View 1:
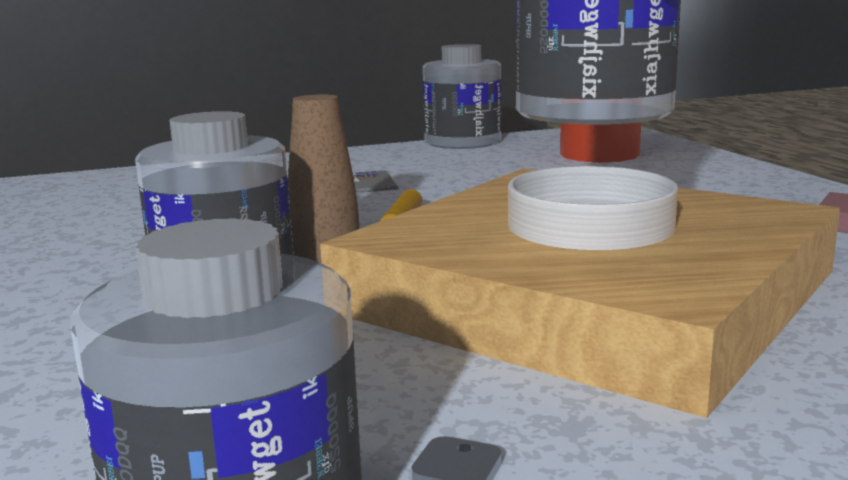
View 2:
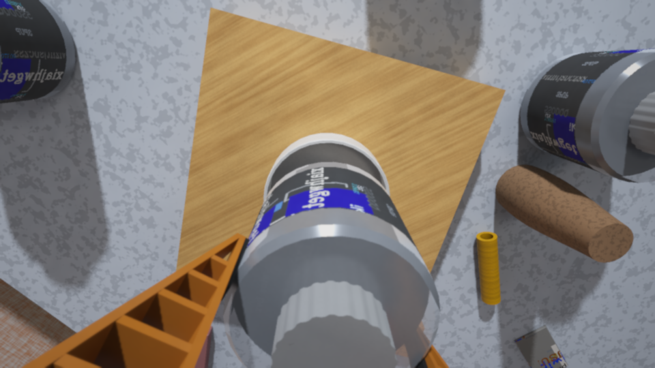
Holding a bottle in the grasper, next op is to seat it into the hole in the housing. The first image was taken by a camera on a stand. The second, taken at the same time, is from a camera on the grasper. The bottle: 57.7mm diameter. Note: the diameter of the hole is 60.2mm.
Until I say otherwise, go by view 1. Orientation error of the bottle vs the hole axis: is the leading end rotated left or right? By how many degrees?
0°
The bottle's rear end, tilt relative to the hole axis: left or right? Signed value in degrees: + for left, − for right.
0
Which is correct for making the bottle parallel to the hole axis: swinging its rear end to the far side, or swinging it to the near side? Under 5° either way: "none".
none
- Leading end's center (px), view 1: (593, 112)
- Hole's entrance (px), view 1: (591, 183)
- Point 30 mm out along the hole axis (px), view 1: (593, 105)
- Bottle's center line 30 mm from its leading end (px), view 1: (596, 29)
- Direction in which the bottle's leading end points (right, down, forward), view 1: [0.03, 0.96, 0.29]
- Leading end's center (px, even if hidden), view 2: (328, 225)
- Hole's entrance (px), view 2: (327, 201)
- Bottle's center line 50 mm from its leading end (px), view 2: (331, 304)
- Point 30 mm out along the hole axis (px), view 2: (328, 228)
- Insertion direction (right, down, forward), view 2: [-0.02, -0.33, 0.94]
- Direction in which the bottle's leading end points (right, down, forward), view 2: [-0.02, -0.33, 0.94]
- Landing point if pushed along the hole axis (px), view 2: (327, 201)
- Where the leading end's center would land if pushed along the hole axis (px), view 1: (591, 183)
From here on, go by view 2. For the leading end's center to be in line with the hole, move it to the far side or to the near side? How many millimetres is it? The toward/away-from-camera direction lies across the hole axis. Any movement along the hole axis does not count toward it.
0 mm
